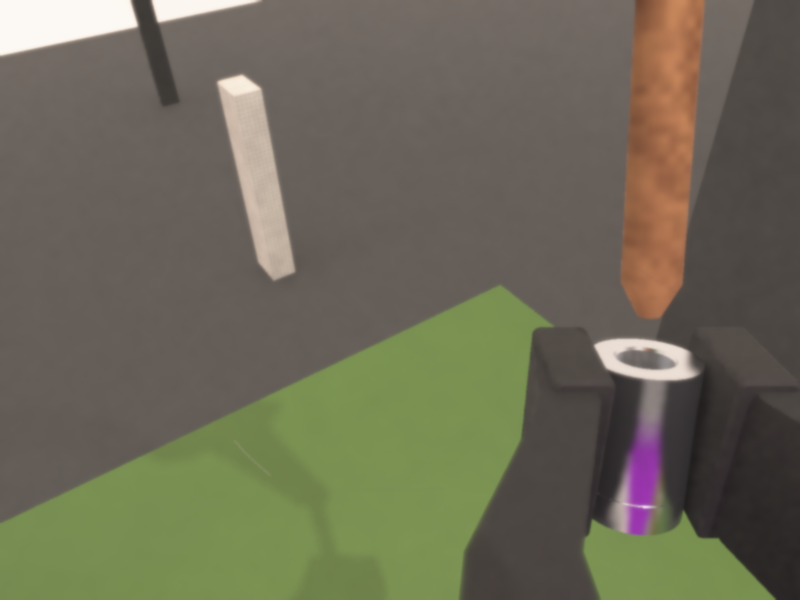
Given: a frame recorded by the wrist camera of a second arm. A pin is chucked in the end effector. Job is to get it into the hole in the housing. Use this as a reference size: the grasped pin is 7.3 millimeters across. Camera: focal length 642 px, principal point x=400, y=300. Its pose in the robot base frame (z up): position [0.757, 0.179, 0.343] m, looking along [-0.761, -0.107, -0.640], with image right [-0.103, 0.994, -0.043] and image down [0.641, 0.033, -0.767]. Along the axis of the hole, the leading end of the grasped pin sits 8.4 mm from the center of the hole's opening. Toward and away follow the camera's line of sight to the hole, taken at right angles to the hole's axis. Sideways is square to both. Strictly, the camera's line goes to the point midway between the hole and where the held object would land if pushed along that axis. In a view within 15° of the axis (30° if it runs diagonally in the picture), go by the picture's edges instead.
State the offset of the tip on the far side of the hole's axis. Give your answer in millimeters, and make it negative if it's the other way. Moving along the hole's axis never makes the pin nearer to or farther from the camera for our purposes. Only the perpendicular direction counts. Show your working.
Tip at x=648, y=315, hole at x=645, y=357
Gap along the axis ≈ 8.4 mm
Pushed straight in, it lands at x=641, y=375
Its miss has a component of 18.0 px closer to the camera
Scale that way ≈ 2.67 px/mm
Offset = 18.0 / 2.67 = 6.7 mm
Answer: -6.7
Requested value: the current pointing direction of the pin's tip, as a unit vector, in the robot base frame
[0.40, 0.05, -0.91]
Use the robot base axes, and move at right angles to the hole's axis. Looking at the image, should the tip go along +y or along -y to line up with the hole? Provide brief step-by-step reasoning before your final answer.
Move right ≈ 0.2 mm, along [0.25, 0.96, 0.11]
Move farther from the camera ≈ 6.7 mm, along [-0.89, 0.27, -0.37]
y: 0.2 × 0.96 + 6.7 × 0.27 = 2.0 mm
Answer: +y
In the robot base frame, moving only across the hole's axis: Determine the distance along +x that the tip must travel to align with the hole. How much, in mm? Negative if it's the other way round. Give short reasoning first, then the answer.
Move right ≈ 0.2 mm, along [0.25, 0.96, 0.11]
Move farther from the camera ≈ 6.7 mm, along [-0.89, 0.27, -0.37]
x: 0.2 × 0.25 + 6.7 × -0.89 = -5.9 mm
Answer: -5.9
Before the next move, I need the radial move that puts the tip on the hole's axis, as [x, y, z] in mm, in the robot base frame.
[-5.9, 2.0, -2.5]
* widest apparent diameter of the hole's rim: 60 px
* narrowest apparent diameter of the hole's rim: 20 px
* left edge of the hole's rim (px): x=616, y=353
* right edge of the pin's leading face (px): x=660, y=316
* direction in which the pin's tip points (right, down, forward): [0.04, 0.96, 0.27]
